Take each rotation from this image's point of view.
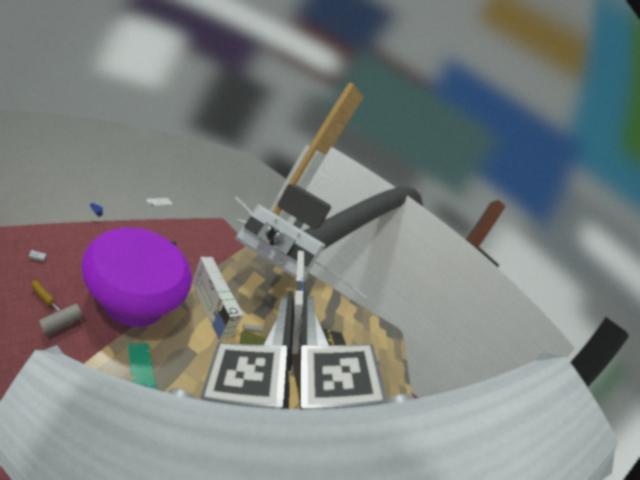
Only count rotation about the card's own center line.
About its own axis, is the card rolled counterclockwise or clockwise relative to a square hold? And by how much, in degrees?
Clockwise, 4.7°
